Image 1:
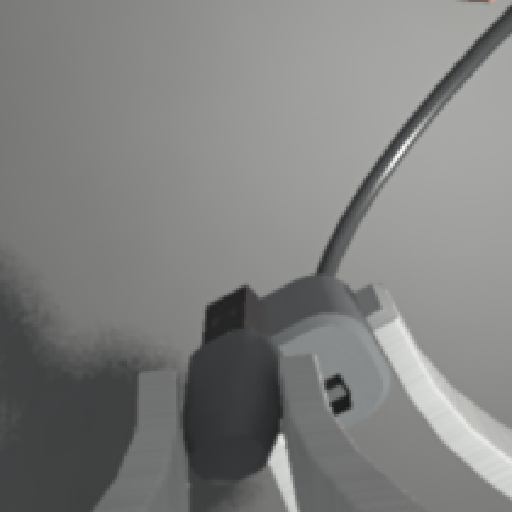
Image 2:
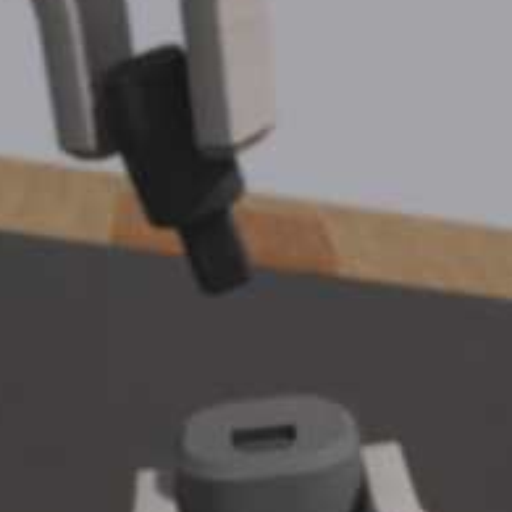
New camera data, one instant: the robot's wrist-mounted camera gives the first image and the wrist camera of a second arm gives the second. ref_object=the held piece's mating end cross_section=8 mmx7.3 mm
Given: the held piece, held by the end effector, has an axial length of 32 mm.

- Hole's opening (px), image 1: (328, 399)
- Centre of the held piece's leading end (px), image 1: (240, 308)
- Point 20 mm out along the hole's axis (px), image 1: (344, 458)
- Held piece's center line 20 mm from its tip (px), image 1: (233, 397)
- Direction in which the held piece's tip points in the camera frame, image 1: [0.06, -0.68, 0.73]
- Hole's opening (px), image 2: (263, 438)
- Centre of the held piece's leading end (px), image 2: (226, 279)
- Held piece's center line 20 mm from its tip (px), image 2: (176, 151)
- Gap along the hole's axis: 12.7 mm
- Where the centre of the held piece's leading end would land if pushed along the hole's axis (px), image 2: (236, 364)
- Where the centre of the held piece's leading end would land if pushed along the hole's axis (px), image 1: (235, 278)

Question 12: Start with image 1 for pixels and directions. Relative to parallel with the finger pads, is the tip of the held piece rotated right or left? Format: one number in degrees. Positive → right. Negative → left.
8

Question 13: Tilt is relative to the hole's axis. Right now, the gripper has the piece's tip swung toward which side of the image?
Right

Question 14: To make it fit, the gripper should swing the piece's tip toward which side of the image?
Left

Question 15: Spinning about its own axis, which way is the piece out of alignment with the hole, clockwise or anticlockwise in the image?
It's out anticlockwise.

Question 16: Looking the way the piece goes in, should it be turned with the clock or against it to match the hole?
With it

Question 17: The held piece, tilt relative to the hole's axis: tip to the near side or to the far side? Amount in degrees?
15° to the near side

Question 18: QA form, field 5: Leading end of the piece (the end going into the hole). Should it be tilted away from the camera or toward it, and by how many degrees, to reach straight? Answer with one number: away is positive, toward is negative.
15°

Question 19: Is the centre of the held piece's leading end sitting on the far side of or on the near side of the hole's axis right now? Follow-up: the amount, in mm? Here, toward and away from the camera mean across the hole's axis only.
26.6 mm to the near side

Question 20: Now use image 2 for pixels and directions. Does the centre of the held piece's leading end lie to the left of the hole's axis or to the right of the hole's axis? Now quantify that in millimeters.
2.5 mm left
